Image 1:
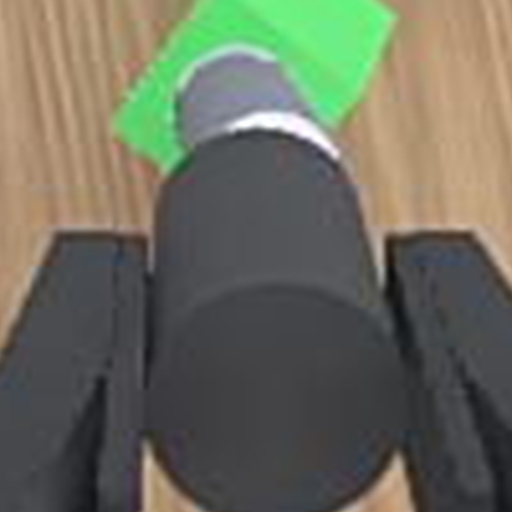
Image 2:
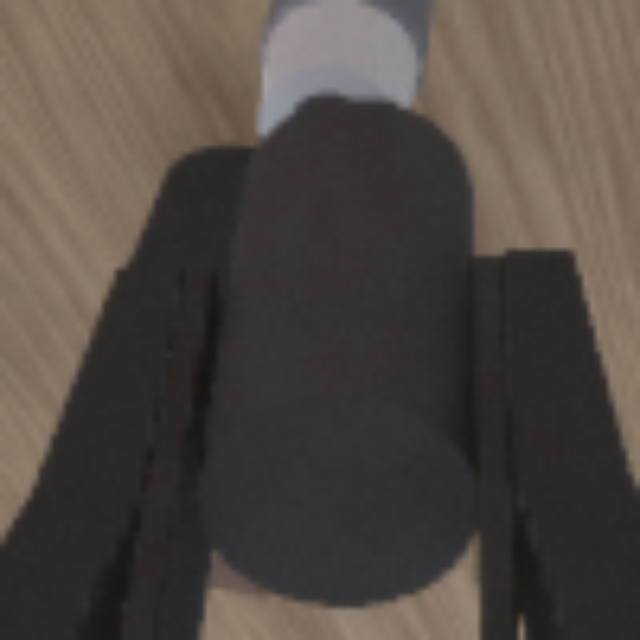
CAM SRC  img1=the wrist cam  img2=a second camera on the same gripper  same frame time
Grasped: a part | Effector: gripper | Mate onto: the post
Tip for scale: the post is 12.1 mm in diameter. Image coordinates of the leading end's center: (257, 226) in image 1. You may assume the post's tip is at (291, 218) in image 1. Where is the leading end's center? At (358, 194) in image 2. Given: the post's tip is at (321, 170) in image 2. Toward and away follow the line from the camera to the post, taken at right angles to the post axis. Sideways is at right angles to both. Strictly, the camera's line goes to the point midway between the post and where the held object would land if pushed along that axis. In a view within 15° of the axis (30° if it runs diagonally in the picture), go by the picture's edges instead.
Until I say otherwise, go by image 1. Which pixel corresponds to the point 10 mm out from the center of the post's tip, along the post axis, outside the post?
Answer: (307, 249)
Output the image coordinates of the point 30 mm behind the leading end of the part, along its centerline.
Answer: (274, 383)
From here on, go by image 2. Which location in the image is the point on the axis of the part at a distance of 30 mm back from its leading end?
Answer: (340, 465)
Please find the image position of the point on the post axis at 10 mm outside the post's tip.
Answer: (305, 257)
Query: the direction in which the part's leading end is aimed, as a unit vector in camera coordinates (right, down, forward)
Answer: [-0.03, -0.45, 0.89]
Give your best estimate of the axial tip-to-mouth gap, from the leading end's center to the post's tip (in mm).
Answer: 3 mm
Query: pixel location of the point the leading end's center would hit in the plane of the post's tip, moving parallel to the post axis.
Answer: (362, 170)
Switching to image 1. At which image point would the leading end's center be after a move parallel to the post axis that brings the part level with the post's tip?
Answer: (253, 217)
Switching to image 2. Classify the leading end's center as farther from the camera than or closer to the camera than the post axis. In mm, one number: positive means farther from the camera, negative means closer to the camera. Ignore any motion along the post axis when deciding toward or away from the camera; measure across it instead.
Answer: -1
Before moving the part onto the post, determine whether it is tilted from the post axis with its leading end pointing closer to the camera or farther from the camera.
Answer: Farther
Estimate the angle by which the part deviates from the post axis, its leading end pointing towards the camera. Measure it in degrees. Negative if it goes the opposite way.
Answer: -6
